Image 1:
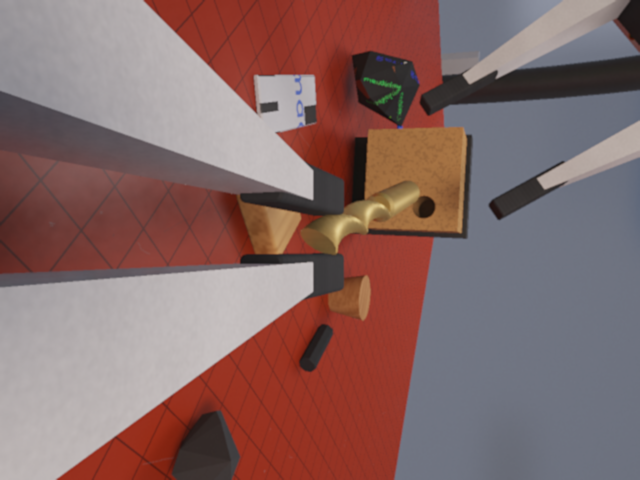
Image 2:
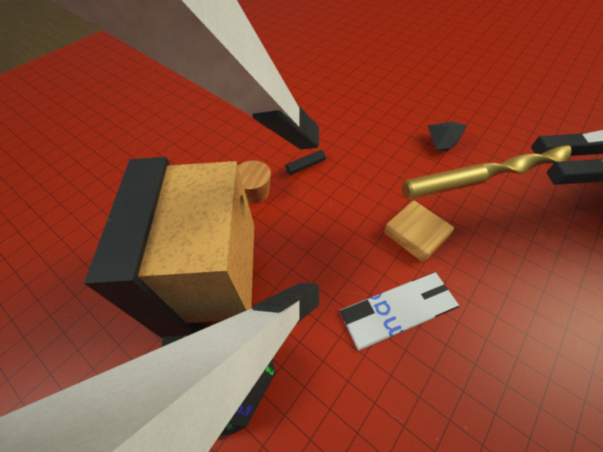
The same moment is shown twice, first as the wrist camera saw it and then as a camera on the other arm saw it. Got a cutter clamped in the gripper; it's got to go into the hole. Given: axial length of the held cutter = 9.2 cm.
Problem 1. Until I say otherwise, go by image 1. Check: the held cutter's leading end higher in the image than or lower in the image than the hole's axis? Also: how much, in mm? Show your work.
Leading end at [407, 192], hole at [423, 207]
Gap along the axis ≈ 77.1 mm
Pushed straight in, it lands at [431, 208]
Its miss has a component of 1.2 px down in the image
Scale that way ≈ 1.86 px/mm
Offset = 1.2 / 1.86 = 0.6 mm
Final answer: 0.6 mm lower
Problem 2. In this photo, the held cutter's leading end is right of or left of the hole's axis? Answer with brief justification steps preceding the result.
Leading end at [407, 192], hole at [423, 207]
Gap along the axis ≈ 77.1 mm
Pushed straight in, it lands at [431, 208]
Its miss has a component of 8.0 px right
Scale that way ≈ 1.89 px/mm
Offset = 8.0 / 1.89 = 4.2 mm
Final answer: Right
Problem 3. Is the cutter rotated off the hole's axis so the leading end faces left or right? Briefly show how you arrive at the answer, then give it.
Leading end at [407, 192]
50 mm back along its center line: [371, 212]
If it were straight, that would be at [379, 173]
The difference has a component of 9.6 px left
At about 3.28 px/mm, that's 9.6 / 3.28 = 2.9 mm
Its rear end leans asin(2.9 / 50) = 3° that way, so its leading end points right
Final answer: Right
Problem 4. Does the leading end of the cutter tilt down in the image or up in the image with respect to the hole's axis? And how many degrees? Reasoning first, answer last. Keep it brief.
Leading end at [407, 192]
50 mm back along its center line: [371, 212]
If it were straight, that would be at [379, 173]
The difference has a component of 37.6 px down in the image
At about 3.34 px/mm, that's 37.6 / 3.34 = 11.3 mm
Its rear end leans asin(11.3 / 50) = 13° that way, so its leading end points up in the image
Final answer: 13° up
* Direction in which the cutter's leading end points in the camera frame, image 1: [0.39, -0.23, 0.89]
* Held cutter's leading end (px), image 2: [405, 190]
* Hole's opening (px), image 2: [242, 207]
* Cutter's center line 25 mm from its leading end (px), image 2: [452, 180]
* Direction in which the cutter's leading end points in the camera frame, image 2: [-0.96, 0.22, -0.17]
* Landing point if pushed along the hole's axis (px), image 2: [240, 201]
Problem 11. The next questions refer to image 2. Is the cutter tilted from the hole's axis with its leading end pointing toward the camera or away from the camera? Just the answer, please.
Toward
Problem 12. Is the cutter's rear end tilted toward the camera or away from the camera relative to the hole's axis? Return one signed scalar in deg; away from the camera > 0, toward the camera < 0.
+11
